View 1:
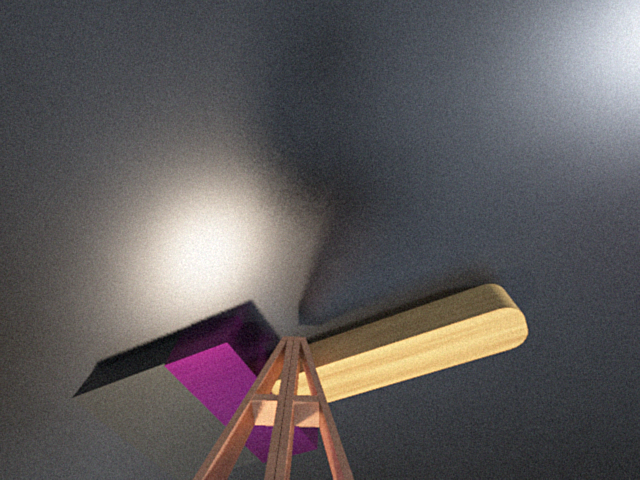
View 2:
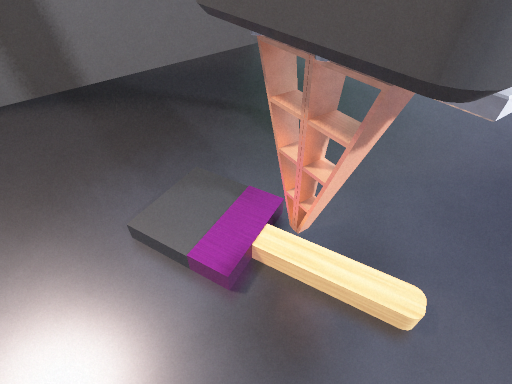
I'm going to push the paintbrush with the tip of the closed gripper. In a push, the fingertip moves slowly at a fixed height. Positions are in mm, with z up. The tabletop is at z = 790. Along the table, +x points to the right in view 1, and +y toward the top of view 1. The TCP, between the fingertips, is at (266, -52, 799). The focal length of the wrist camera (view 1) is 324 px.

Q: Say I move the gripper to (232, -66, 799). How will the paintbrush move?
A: It slides, and turns counterclockwise by about 15° (seen from above).

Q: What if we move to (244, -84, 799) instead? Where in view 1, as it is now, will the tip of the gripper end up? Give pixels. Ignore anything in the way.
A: (241, 405)

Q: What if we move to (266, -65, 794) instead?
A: (297, 360)

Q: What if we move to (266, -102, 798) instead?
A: (299, 429)
